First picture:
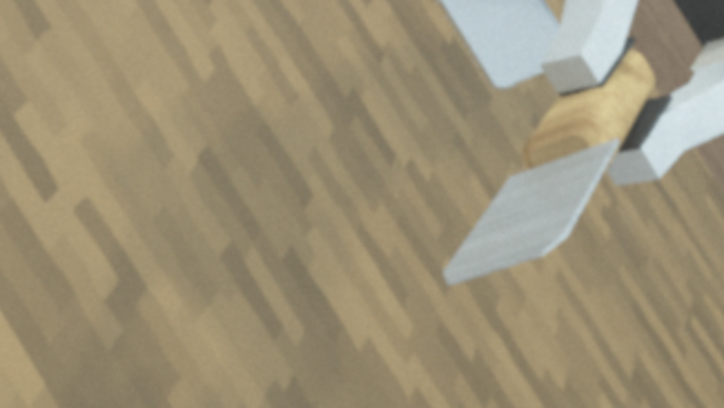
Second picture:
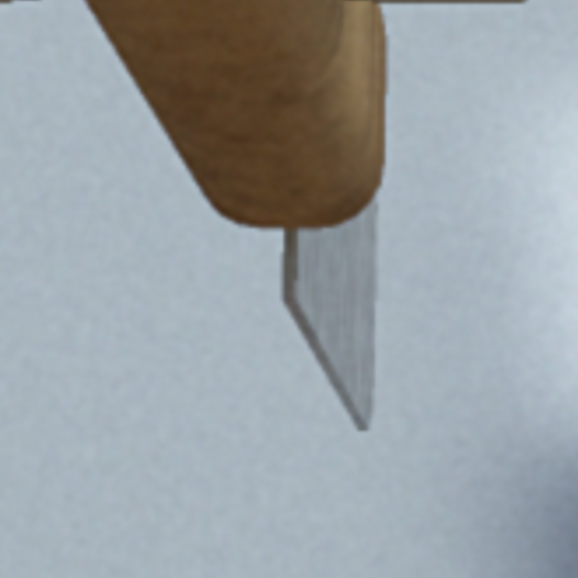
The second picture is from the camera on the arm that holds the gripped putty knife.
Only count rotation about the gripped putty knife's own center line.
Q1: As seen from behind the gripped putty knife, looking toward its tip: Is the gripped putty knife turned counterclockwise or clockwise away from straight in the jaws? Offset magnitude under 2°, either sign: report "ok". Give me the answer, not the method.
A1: Clockwise
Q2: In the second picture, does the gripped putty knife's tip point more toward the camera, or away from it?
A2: Away
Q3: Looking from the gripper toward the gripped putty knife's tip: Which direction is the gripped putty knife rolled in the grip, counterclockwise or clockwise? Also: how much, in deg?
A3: 3° clockwise
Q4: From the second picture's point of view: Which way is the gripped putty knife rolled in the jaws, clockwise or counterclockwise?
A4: Clockwise
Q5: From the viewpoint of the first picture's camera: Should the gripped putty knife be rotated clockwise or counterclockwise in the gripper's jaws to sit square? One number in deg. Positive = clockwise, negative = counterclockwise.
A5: 3
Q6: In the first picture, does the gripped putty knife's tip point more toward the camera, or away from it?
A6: Toward
